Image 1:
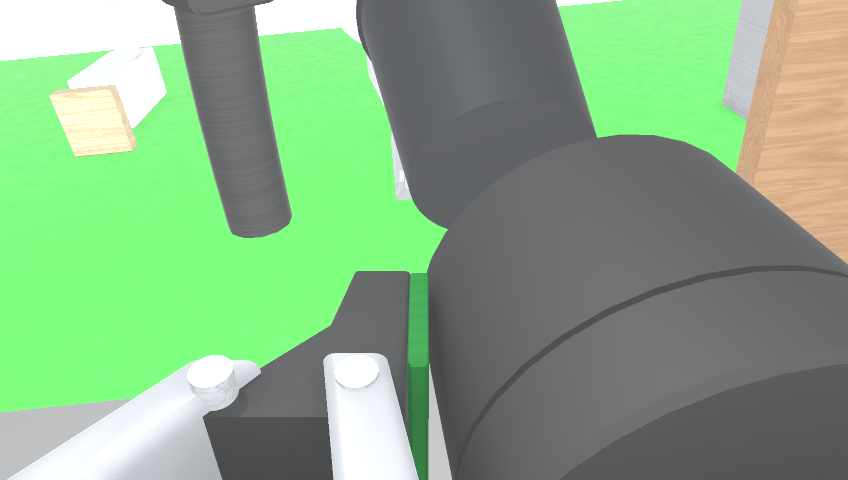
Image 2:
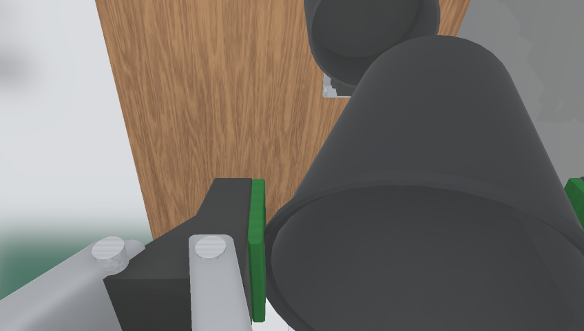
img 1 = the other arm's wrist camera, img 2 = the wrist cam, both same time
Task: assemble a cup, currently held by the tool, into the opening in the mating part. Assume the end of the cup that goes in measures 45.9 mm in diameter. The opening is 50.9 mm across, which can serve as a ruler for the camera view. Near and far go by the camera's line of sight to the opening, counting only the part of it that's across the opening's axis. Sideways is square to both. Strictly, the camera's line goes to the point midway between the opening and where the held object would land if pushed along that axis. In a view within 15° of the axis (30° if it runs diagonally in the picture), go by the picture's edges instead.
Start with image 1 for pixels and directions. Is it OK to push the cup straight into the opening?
No. Swing the cup's rear end 9° left and 16° to the far side, pivoting on its tip. Move the cup 3.3 mm right and 7.2 mm to the near side. Then slide it straight in.
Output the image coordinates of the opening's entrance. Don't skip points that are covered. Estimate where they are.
[589, 293]
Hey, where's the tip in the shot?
[503, 174]
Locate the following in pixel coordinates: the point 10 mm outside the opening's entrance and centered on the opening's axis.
[568, 256]
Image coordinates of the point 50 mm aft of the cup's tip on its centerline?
[466, 50]
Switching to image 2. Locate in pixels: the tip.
[430, 107]
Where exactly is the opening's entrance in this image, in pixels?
[373, 31]
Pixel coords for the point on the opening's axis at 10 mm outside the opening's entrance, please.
[378, 42]
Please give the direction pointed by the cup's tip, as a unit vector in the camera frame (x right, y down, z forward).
[0.29, -0.62, 0.73]
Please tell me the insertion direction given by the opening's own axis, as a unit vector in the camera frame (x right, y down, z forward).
[-0.03, -0.66, 0.75]
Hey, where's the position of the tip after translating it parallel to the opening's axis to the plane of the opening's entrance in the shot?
[392, 33]
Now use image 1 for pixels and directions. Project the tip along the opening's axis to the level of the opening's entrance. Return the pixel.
[586, 330]
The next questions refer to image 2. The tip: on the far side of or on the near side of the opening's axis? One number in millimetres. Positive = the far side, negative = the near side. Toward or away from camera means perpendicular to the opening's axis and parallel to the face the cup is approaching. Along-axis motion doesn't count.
4.9
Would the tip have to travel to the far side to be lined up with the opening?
no
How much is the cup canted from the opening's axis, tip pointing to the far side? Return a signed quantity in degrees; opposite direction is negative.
10
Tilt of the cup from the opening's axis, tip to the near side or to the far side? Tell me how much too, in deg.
far side, 10°
